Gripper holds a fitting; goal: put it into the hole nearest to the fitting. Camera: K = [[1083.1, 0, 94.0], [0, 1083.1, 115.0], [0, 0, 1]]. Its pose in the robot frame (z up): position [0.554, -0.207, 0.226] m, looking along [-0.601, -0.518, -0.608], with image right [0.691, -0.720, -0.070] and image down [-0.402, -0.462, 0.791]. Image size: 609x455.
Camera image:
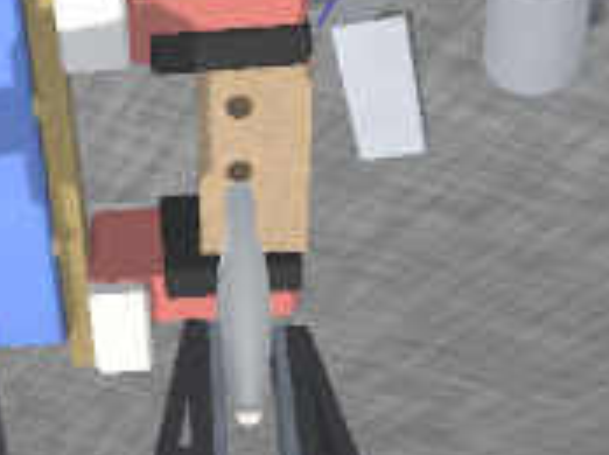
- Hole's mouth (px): (239, 106)
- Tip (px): (239, 193)
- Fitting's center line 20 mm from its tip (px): (243, 288)
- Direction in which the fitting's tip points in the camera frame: [0.07, -0.66, 0.75]
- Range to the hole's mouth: 20.1 cm
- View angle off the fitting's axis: 45.6 degrees
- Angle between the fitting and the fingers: 6.8 degrees
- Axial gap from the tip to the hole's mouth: 26 mm
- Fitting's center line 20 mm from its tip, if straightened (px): (246, 278)
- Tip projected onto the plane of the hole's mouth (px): (231, 103)

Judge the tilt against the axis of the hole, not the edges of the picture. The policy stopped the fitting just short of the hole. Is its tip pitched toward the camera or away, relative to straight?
Its tip is pitched toward the camera.

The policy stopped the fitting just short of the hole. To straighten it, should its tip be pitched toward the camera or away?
Its tip should be pitched away from the camera.

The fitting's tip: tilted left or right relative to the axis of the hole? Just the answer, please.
Right

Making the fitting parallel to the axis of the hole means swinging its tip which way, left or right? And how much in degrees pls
1.7 degrees left

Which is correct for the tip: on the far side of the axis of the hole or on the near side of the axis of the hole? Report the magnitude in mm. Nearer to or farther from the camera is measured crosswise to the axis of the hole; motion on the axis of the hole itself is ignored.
1 mm to the near side

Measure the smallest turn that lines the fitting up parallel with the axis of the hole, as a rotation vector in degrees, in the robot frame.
[-4, 5, 0]

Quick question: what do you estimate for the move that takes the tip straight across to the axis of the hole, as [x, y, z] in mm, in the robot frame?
[0.5, -1.5, 0.2]

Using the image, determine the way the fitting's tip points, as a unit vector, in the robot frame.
[-0.13, -0.13, -0.98]
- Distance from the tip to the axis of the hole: 2 mm
